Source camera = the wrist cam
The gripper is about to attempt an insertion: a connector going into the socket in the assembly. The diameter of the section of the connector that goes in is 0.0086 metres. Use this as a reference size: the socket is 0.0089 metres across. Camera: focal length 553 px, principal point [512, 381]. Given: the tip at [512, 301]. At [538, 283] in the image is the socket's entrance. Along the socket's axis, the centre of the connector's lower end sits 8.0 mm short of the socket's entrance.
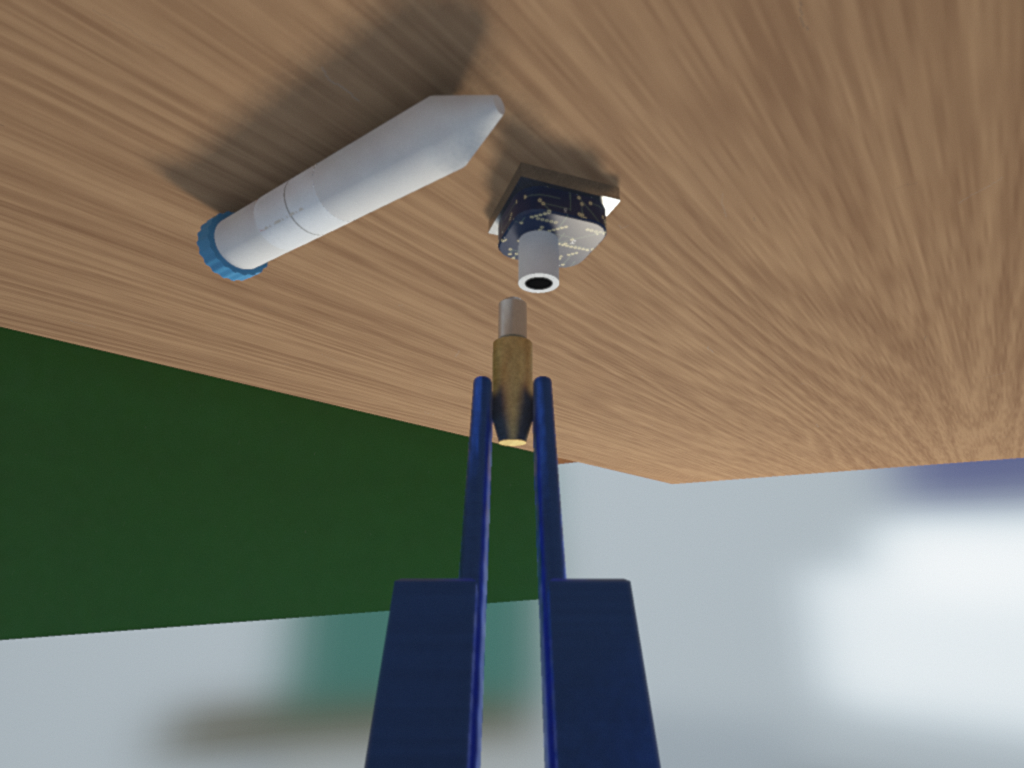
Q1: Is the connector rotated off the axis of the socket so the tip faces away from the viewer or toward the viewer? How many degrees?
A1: Away, 1°
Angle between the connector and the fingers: 28°
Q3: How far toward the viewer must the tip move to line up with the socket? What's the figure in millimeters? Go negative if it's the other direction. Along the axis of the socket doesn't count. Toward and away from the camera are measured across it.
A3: -4
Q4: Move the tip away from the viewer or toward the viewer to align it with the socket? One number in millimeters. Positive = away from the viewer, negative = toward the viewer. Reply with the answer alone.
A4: 4
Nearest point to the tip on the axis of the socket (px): [538, 306]
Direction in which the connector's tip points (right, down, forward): [0.00, -0.95, 0.32]
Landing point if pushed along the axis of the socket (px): [512, 277]
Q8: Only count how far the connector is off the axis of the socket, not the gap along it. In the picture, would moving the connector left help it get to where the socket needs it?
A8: No
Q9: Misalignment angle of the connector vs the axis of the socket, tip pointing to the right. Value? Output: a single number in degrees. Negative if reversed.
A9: -1
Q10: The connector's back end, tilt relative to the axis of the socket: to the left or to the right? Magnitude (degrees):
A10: Right, 1°
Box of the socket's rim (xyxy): [524, 276, 552, 290]
